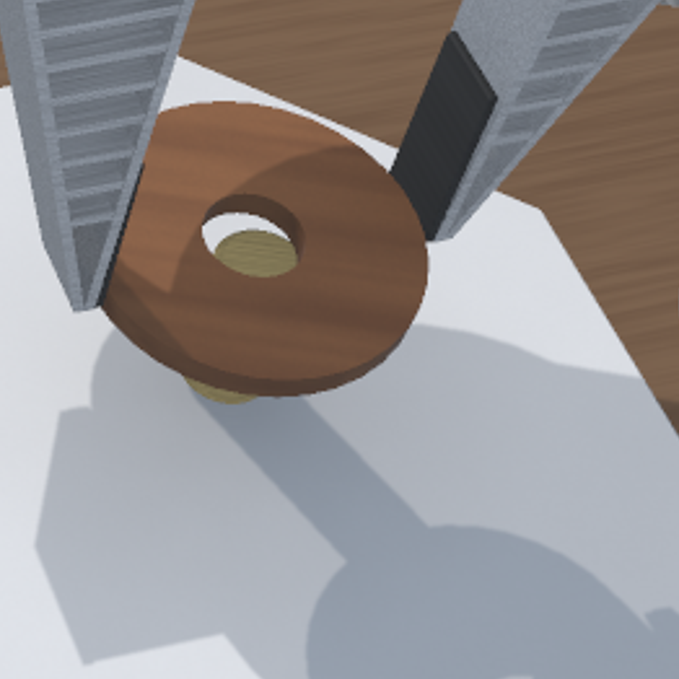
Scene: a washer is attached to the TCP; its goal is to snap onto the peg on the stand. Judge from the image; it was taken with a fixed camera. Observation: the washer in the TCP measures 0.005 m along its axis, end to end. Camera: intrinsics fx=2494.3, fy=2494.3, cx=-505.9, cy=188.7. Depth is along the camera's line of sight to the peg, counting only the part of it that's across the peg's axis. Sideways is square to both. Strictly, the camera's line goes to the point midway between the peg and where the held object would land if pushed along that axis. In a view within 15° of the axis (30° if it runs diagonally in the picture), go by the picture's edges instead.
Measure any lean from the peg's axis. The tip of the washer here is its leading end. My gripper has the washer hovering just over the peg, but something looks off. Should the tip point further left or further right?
Further right.

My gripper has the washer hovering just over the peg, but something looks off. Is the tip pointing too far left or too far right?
Too far left.

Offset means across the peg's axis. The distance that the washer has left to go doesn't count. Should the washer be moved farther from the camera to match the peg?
Yes

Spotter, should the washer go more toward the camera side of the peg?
No

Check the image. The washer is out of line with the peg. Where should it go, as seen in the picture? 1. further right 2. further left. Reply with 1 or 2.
1
